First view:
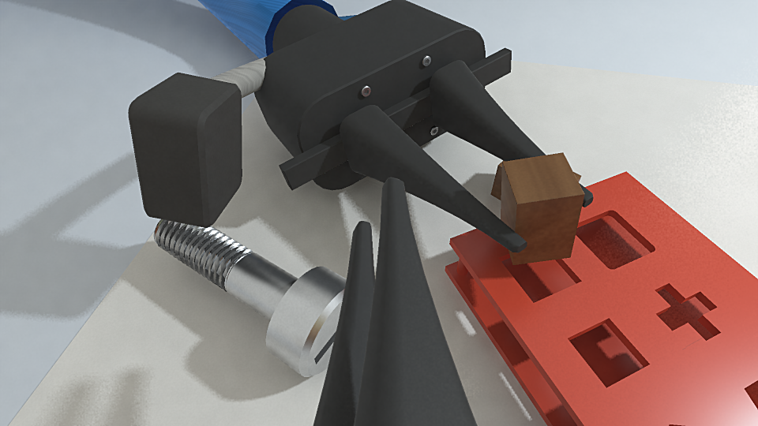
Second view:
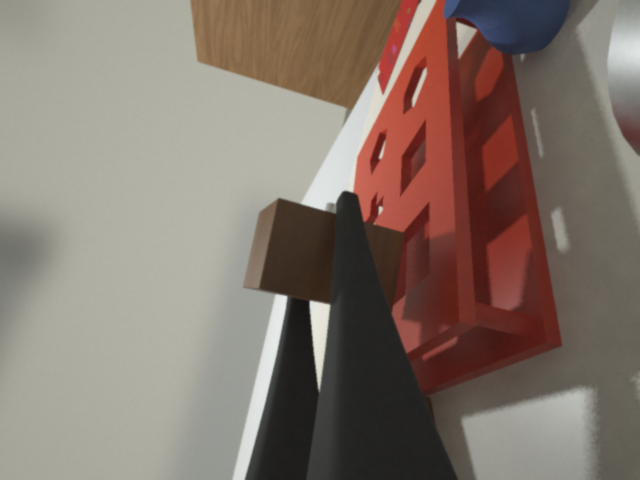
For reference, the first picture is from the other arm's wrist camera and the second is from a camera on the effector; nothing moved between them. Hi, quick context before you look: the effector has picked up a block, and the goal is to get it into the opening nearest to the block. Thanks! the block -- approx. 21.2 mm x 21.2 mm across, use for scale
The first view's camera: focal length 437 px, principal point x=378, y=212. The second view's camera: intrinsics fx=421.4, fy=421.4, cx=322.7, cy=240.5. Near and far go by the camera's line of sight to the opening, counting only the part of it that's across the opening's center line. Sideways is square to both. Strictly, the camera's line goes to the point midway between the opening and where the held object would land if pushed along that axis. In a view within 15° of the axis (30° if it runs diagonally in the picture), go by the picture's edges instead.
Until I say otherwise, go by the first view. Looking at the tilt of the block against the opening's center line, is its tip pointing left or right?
Right
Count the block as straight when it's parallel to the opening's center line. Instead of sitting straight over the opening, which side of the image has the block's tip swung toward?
Right
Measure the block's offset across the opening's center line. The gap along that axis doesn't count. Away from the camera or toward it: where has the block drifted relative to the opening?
Away from it
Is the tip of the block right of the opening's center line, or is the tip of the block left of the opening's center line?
Left
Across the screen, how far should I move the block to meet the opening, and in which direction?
6 mm to the right
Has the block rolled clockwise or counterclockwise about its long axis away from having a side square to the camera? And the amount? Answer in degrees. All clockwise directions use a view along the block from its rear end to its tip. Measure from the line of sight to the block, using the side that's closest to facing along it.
20 deg counterclockwise
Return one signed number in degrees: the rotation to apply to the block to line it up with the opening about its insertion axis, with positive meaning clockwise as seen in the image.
-22
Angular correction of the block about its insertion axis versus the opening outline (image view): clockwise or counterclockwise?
counterclockwise
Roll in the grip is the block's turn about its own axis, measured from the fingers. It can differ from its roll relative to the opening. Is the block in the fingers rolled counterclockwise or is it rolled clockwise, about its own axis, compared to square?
Clockwise
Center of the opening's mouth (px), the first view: x=539, y=269
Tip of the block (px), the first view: x=533, y=240
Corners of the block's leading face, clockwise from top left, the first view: x=500, y=224, x=553, y=216, x=570, y=257, x=512, y=265
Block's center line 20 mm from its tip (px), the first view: x=537, y=205
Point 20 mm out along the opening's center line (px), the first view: x=553, y=237
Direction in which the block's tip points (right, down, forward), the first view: [0.18, 0.67, 0.72]
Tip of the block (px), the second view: x=378, y=274
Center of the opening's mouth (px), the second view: x=410, y=255
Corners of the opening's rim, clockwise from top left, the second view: x=429, y=201, x=429, y=273, x=393, y=305, x=395, y=240
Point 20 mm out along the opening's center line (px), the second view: x=344, y=238
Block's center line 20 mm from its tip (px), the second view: x=311, y=258
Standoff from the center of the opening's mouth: 9 mm
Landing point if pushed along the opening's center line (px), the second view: x=408, y=281
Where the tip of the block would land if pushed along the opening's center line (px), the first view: x=528, y=253
